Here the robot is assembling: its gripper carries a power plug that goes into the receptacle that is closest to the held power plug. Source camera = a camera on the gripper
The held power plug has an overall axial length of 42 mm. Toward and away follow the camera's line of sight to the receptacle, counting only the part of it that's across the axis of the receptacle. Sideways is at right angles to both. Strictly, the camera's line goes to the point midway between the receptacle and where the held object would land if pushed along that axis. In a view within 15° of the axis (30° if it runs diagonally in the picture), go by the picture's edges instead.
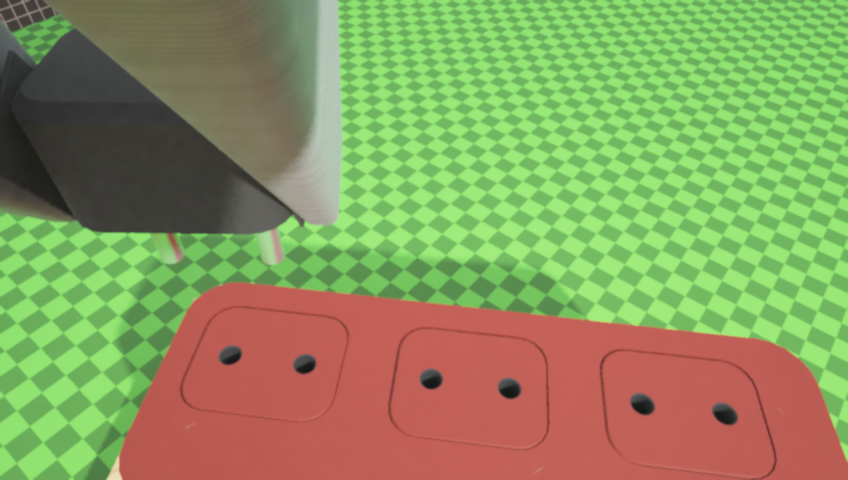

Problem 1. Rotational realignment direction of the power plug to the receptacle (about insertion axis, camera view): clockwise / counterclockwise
clockwise

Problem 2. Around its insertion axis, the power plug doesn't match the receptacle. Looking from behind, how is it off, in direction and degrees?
Counter-clockwise by 7°

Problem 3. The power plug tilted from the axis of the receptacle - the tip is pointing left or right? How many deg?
0°

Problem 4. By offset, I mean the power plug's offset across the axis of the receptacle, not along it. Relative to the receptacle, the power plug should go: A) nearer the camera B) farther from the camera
B

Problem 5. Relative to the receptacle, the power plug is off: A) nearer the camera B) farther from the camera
A
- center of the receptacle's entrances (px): (267, 359)
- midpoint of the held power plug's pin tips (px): (223, 257)
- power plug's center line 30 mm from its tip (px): (178, 128)
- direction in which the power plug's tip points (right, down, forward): [-0.02, 0.68, 0.74]
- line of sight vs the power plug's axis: 44°
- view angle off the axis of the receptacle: 34°
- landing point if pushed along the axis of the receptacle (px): (263, 371)
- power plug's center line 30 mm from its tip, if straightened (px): (178, 128)
